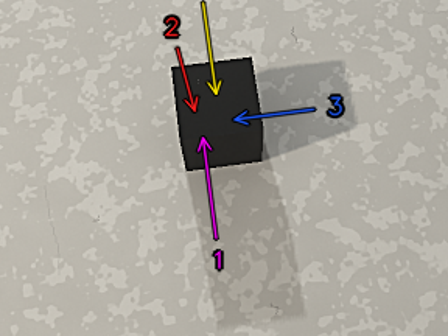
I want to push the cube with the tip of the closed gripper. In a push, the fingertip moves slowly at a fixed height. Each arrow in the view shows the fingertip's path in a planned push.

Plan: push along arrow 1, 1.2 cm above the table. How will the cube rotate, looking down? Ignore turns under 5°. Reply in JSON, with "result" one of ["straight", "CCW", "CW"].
{"result": "CW"}

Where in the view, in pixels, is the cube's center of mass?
(217, 115)
